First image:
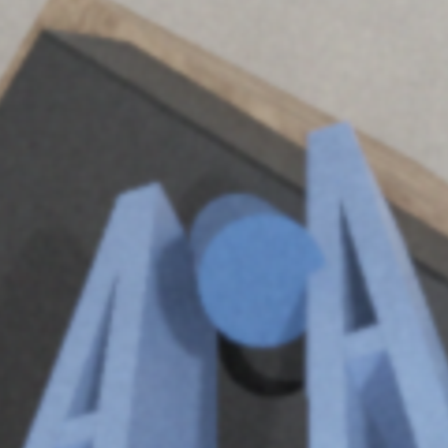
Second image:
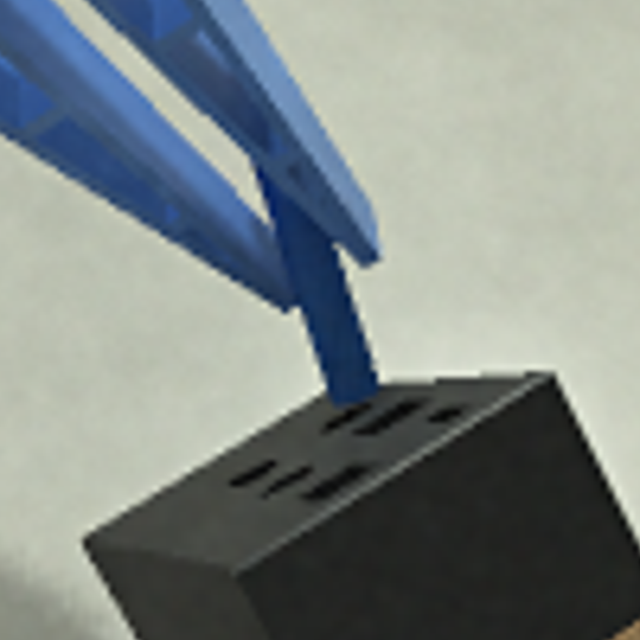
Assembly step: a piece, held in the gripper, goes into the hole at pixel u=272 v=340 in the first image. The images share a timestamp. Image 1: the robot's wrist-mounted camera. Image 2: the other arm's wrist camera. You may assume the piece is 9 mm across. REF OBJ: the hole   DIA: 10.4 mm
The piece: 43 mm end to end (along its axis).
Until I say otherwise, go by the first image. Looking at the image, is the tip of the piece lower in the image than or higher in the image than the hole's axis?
higher

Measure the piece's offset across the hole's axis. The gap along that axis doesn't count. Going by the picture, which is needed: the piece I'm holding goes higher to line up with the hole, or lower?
lower

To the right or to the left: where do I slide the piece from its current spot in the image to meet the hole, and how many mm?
To the right, 2.9 mm

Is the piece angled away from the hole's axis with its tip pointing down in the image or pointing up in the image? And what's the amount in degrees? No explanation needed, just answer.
down, 1°

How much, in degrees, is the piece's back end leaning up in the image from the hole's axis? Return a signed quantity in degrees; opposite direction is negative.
+1

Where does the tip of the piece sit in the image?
[238, 243]

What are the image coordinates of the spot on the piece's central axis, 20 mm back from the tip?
[248, 258]

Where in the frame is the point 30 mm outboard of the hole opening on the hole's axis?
[215, 387]

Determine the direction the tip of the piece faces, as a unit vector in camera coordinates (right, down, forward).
[-0.05, 0.11, 0.99]

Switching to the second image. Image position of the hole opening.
[345, 417]

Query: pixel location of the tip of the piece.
[356, 395]

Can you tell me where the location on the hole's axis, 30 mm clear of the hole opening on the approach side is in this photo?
[259, 255]

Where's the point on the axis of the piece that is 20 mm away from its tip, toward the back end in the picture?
[320, 285]

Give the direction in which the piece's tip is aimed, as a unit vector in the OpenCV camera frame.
[0.28, 0.89, 0.35]

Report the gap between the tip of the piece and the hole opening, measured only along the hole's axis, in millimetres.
1.0 mm

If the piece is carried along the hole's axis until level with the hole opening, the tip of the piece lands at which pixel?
[359, 400]

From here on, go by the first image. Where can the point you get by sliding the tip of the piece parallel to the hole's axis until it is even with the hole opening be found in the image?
[240, 242]
